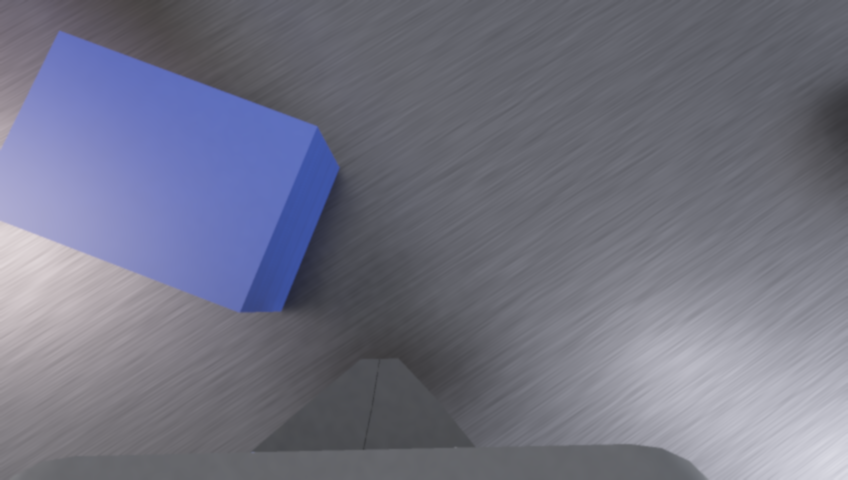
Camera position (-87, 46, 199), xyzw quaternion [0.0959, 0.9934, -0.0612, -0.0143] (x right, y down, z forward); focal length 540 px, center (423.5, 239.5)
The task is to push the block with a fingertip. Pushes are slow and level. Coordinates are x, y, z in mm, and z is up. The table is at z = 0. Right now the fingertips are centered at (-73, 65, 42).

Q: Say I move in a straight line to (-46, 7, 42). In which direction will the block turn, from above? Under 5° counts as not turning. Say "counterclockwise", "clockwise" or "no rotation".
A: counterclockwise
